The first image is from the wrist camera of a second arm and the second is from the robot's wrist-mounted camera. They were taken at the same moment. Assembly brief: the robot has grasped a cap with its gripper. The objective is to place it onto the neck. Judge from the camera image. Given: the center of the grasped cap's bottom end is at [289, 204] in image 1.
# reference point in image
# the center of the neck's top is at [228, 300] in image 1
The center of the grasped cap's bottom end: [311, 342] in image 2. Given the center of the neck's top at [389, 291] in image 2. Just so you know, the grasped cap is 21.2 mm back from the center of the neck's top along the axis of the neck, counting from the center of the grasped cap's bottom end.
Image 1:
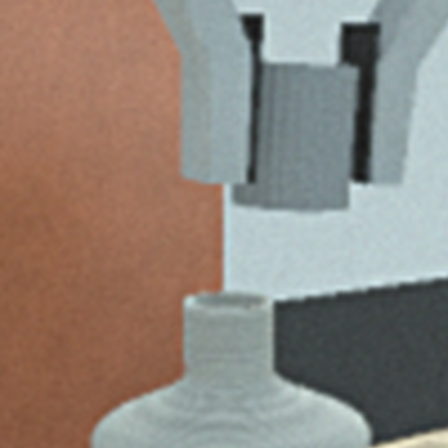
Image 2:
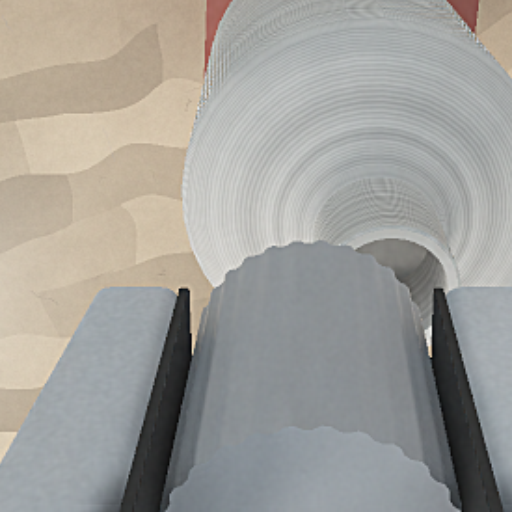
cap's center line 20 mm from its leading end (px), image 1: [295, 112]
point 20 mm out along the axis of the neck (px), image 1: [228, 209]
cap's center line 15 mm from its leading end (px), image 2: [311, 430]
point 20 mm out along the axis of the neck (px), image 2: [410, 380]
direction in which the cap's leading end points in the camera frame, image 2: [0.00, -0.29, 0.96]
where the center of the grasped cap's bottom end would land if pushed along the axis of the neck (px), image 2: [304, 252]
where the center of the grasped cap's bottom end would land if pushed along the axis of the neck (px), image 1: [288, 300]
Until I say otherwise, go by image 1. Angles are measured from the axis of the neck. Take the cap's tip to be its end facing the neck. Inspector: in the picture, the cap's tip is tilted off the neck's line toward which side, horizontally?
Left
